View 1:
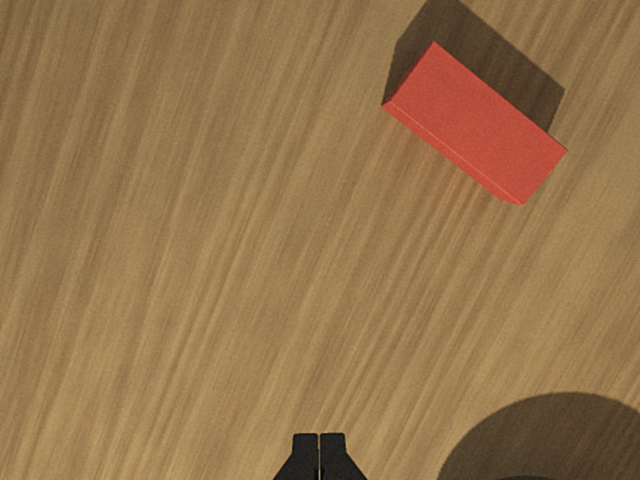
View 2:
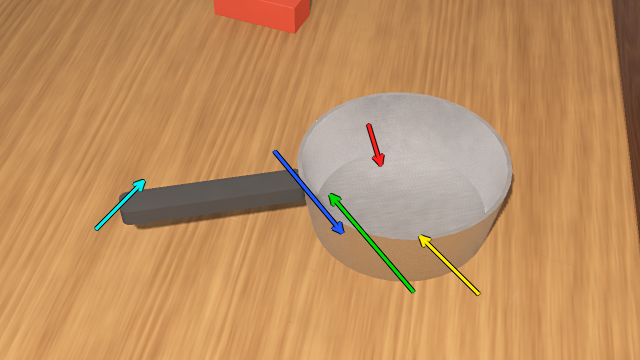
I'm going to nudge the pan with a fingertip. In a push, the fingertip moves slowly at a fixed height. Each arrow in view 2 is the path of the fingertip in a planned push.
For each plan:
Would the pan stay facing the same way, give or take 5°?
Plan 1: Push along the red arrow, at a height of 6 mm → Yes.
